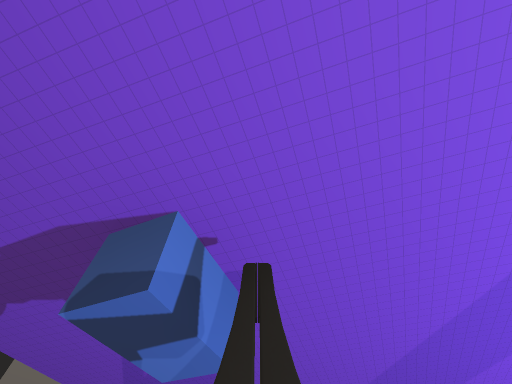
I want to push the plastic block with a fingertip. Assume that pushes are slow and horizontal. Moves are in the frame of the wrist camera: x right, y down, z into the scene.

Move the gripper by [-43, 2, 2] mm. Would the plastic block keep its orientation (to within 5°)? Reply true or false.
false

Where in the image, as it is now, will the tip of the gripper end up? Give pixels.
[160, 269]

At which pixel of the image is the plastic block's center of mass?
[169, 300]

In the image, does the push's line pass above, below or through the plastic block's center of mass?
Above it

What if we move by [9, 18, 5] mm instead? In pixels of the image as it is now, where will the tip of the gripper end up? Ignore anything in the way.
[277, 301]

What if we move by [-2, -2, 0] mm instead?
[252, 260]

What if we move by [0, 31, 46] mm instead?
[256, 295]
